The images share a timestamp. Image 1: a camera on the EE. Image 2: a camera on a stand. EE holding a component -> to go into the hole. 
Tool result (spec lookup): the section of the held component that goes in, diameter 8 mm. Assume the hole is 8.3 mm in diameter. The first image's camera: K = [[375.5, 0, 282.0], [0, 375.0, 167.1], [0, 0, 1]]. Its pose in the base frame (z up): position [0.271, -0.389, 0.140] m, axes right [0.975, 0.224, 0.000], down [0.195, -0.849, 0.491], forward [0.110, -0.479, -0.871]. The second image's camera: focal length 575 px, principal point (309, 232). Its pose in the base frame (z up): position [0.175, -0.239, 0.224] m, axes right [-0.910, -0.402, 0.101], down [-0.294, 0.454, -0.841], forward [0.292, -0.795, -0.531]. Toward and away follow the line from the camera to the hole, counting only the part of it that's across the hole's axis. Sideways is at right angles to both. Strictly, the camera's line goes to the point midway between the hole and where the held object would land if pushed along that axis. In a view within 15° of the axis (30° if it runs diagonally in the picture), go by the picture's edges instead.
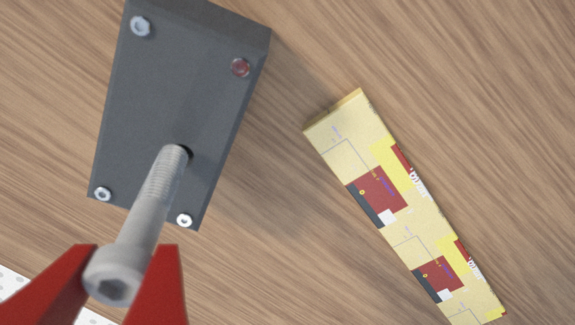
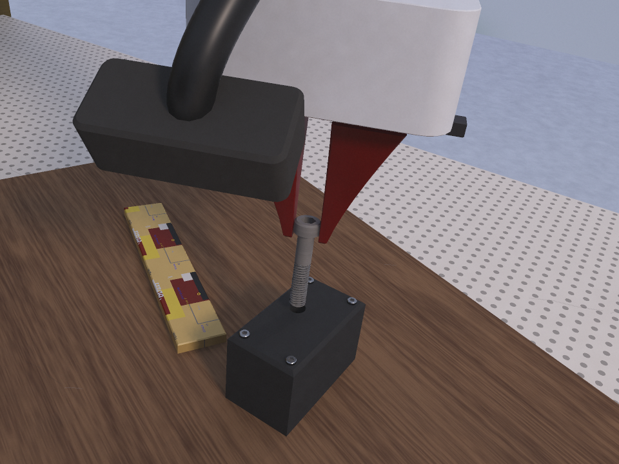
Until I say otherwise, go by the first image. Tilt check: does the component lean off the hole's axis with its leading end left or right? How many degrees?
3° left

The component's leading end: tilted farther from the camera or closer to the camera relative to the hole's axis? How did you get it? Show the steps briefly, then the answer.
If it were straight, the component would be seen about 32° from end-on
It's seen about 37° from end-on
Its rear end leans 37 - 32 = 5° farther from the camera, so its leading end points closer to the camera
Final answer: closer

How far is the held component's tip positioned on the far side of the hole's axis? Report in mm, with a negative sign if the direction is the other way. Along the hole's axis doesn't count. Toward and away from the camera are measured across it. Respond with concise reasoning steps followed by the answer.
The first image: leading end at (174, 155), hole at (180, 156)
The second image: leading end at (297, 302), hole at (297, 307)
Let g be the gap along the axis, d the offset away from the first image's camera, and s the offset to the right in the first image
s ≈ -1.6 mm
In the first image it looks 0.6 mm out along the axis: 0.52 g + 0.85 d + 0.01 s = 0.6
In the second image it looks 2.3 mm out along the axis: 0.77 g + 0.5 d + 0.4 s = 2.3
Solving: g = 5.6 mm, d = -2.7 mm
Final answer: -2.7
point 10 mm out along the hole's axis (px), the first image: (171, 173)
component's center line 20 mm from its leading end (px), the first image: (154, 201)
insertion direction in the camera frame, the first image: [0.00, -0.49, 0.87]
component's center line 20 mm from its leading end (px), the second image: (301, 267)
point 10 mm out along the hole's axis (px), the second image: (299, 291)
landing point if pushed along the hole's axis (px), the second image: (296, 311)
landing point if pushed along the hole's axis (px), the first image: (178, 146)
